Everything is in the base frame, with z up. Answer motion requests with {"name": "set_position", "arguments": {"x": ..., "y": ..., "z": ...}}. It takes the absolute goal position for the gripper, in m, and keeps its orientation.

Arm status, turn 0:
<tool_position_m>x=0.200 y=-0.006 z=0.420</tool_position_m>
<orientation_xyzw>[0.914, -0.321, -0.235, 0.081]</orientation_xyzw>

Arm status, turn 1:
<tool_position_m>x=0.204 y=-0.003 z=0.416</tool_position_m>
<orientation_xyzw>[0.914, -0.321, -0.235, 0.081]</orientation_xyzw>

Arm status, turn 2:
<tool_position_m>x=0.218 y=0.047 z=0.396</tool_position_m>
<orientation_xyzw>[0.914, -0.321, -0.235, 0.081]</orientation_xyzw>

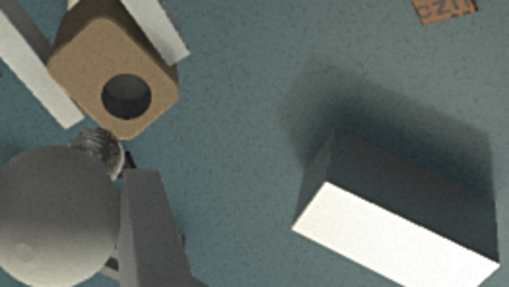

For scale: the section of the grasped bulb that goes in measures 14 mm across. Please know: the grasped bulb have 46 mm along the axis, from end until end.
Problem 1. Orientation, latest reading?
[0.914, -0.321, -0.235, 0.081]
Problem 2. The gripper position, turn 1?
x=0.204 y=-0.003 z=0.416
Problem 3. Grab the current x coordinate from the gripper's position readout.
0.218
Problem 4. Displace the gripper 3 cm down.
{"name": "set_position", "arguments": {"x": 0.218, "y": 0.047, "z": 0.366}}
